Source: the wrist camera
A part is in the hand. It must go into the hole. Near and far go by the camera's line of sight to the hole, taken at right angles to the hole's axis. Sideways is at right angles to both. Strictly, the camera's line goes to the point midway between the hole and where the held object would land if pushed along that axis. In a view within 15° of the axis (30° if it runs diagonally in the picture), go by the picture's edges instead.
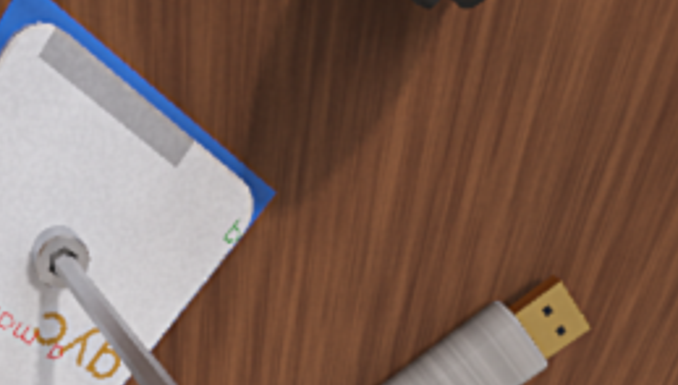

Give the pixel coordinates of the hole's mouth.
(63, 263)
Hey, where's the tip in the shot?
(63, 264)
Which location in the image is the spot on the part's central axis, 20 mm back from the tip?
(108, 321)
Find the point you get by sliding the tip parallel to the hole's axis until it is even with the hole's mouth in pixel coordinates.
(63, 263)
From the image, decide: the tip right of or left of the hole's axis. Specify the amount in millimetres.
0 mm
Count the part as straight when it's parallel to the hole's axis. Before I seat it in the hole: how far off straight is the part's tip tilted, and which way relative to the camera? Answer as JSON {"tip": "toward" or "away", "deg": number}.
{"tip": "toward", "deg": 8.3}
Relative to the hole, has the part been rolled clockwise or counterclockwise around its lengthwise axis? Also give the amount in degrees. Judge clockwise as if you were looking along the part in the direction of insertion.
Hard to tell from this view: probably between 3.0 degrees clockwise and 26.0 degrees counterclockwise. I'd look again from closer, or from another side.
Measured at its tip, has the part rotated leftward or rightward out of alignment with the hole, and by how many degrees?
Leftward, 3.5°
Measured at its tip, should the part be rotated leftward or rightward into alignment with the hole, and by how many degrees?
Rightward, 3.5°
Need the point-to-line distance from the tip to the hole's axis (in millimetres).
0
